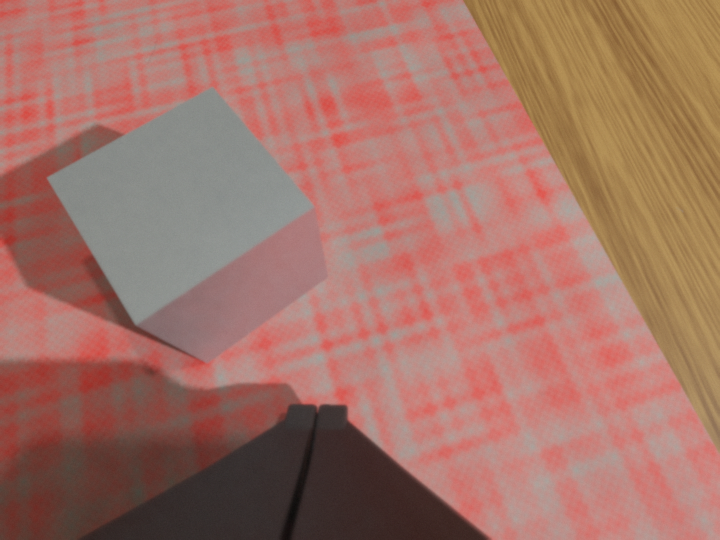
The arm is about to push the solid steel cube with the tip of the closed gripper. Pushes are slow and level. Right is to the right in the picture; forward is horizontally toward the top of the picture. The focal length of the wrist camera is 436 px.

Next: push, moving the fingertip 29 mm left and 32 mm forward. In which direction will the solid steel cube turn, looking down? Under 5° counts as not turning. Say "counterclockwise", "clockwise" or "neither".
clockwise

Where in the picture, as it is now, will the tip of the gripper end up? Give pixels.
[214, 298]

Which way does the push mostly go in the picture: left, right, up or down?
up

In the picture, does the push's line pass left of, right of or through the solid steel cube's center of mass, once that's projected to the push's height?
Left of it
